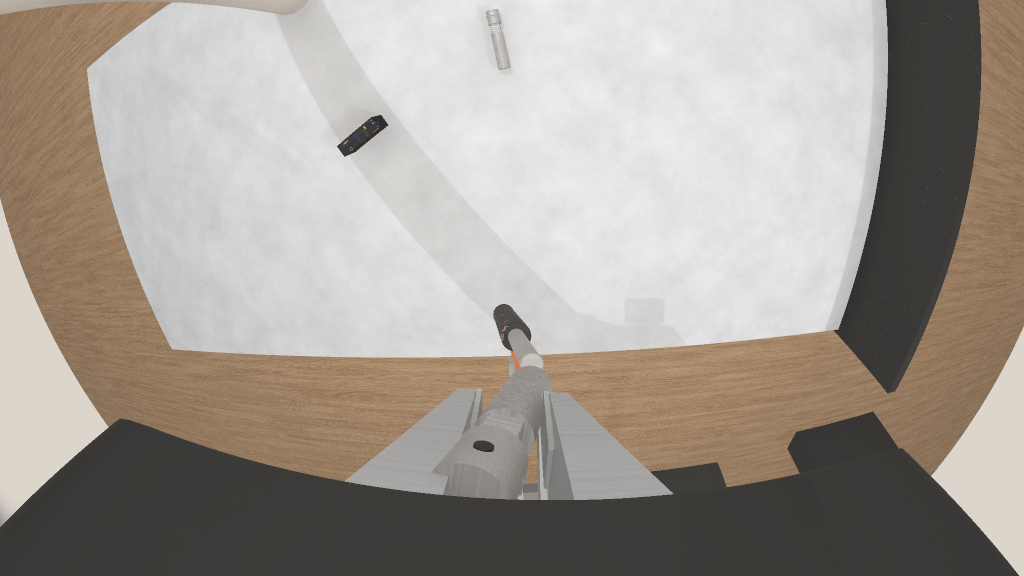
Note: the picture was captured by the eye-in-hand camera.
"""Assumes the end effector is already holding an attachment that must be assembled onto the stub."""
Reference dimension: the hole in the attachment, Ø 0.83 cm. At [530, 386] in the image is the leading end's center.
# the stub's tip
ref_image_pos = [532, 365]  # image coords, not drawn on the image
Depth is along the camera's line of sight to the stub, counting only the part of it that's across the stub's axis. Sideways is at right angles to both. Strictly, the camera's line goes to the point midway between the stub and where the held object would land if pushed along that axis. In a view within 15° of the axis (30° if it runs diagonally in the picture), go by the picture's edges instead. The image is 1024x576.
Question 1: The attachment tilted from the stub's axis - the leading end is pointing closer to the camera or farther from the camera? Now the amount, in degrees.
farther, 8 degrees
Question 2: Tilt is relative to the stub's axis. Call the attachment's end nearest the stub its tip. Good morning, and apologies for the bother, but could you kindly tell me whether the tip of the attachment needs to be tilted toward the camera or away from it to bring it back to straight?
Toward
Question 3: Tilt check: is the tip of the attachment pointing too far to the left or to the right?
right
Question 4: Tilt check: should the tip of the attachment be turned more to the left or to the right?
left
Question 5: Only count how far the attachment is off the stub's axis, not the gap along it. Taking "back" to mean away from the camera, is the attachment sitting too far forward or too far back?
too far back
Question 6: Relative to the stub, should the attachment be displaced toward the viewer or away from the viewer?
Toward the viewer
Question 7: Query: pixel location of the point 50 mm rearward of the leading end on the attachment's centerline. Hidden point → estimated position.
[490, 459]
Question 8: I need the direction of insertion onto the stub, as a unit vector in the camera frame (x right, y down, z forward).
[-0.08, -0.04, 1.00]
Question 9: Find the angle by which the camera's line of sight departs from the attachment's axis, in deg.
17 degrees
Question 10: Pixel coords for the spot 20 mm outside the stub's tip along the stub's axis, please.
[541, 381]
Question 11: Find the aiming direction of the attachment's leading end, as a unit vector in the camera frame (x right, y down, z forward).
[0.18, -0.02, 0.98]
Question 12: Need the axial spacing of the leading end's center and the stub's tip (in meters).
0.015 m
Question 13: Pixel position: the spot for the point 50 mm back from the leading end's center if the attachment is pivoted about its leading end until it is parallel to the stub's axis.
[566, 466]
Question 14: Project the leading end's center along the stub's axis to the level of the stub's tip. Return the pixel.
[524, 373]
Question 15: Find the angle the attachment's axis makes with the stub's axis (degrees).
15 degrees
